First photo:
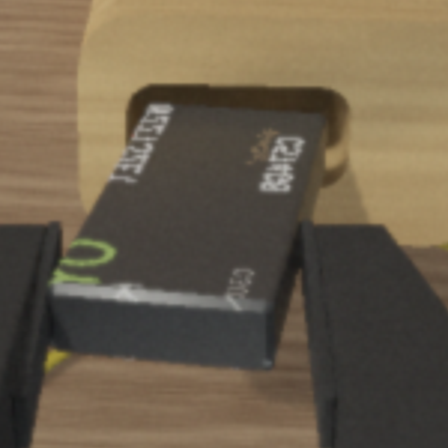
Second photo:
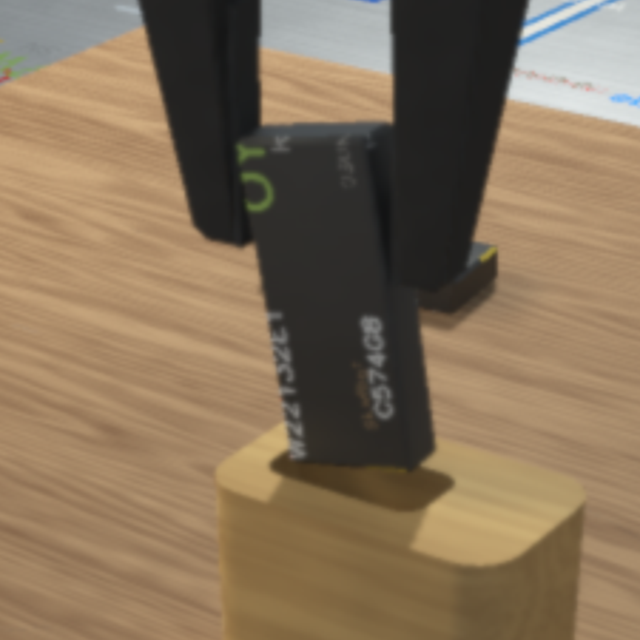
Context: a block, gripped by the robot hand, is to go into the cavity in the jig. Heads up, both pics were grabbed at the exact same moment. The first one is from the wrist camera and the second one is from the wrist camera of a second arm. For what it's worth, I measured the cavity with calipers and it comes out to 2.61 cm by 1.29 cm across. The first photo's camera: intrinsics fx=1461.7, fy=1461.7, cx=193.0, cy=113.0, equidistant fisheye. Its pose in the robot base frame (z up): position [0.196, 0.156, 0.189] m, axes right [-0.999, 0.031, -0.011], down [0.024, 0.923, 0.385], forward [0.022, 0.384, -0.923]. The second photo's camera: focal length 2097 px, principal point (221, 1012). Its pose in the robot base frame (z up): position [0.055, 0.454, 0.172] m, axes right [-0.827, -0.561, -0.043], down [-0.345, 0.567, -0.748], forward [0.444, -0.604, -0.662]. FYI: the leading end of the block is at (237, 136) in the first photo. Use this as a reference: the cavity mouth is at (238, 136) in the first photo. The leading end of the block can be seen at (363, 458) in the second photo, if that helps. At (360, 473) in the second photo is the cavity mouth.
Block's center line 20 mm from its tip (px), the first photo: (206, 212)
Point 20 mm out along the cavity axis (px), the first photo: (241, 214)
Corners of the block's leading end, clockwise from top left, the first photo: (155, 107), (321, 117), (319, 164), (156, 153)
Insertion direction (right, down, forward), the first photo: [0.01, -0.38, 0.92]
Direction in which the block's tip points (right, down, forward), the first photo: [0.19, -0.38, 0.91]
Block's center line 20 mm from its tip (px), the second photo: (342, 316)
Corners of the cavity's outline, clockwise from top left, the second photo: (258, 468), (311, 433), (464, 479), (413, 517)
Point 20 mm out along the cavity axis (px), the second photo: (360, 336)
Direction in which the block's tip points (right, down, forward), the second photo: [0.18, 0.80, 0.57]
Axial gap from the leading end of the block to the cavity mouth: 2 mm
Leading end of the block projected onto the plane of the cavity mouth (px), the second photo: (363, 470)
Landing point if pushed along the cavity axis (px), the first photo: (237, 129)

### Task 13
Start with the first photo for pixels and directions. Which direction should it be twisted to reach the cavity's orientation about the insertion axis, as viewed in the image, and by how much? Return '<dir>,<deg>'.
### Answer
clockwise,2

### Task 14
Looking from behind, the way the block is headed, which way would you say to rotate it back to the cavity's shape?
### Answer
Clockwise.

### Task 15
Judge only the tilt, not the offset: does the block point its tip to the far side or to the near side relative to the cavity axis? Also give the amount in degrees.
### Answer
1 deg to the far side

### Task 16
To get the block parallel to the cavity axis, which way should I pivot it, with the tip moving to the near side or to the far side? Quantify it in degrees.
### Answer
1 deg to the near side

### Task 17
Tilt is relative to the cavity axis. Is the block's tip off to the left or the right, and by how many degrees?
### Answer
The right, 10°

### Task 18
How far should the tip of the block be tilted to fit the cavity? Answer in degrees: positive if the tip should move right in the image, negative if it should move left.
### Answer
-10°

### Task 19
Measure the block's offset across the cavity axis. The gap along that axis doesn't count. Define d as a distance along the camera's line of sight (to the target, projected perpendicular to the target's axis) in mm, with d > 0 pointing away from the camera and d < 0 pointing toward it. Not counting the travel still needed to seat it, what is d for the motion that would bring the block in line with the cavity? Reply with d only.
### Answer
1

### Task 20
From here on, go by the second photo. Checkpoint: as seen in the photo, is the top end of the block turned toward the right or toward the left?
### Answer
left
